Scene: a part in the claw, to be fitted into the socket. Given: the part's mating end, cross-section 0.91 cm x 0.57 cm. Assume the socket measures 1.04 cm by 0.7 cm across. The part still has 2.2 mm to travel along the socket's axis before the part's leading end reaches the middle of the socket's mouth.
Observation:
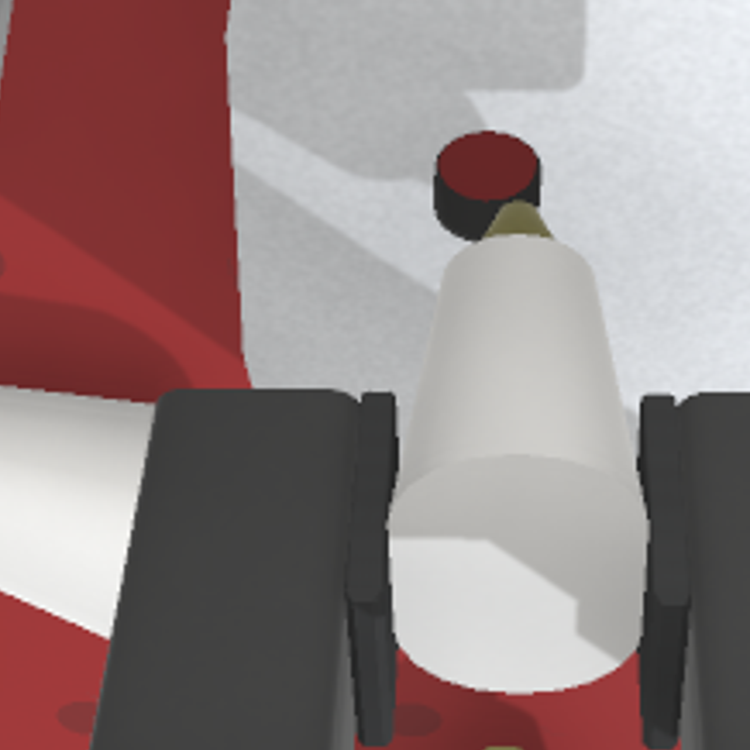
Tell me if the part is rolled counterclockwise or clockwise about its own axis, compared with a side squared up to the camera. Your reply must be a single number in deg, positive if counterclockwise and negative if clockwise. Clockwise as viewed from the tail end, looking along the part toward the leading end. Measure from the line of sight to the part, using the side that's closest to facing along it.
0

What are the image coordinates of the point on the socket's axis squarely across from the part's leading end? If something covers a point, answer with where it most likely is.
x=486, y=211

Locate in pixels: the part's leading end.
x=518, y=224

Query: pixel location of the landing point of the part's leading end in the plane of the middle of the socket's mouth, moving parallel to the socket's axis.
x=518, y=201

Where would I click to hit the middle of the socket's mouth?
x=487, y=188

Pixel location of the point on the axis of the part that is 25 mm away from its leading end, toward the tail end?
x=517, y=527

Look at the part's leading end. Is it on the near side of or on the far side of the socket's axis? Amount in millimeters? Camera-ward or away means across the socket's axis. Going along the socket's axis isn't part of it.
far side, 1.2 mm

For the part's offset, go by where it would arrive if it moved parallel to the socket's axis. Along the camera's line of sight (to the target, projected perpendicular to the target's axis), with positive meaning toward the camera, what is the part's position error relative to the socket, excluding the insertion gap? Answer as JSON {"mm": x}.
{"mm": -1.2}

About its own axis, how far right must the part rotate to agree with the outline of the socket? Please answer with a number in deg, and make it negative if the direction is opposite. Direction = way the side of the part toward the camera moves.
+3

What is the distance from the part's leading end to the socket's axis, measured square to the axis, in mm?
2.5 mm
